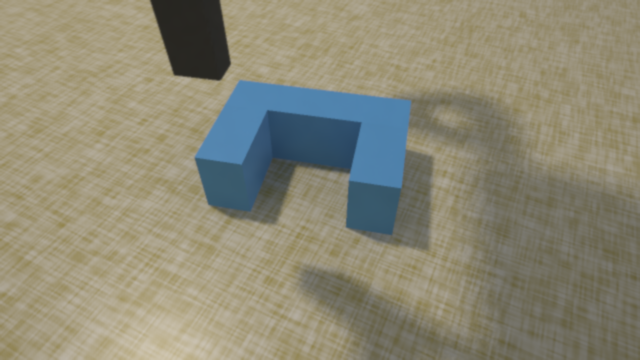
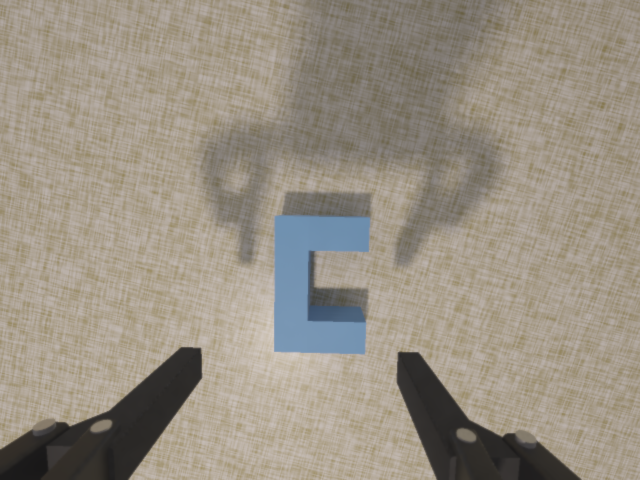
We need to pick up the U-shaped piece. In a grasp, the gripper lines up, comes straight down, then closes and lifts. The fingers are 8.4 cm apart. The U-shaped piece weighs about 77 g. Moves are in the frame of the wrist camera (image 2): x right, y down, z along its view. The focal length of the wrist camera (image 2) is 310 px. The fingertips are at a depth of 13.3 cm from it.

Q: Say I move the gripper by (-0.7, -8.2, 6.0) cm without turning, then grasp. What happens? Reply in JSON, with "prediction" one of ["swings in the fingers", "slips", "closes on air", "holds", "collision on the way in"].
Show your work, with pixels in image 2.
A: Open fingertips: (227, 194) and (361, 196)
Their height above the table: 1.0 cm
Way in: clear.
Between the pads: nothing. They close 0.5 cm to the side of it.
Answer: {"prediction": "closes on air"}

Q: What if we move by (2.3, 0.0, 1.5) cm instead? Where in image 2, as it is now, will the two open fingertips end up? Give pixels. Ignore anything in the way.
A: (261, 350) and (437, 354)

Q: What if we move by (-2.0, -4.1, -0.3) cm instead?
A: (153, 269) and (352, 273)
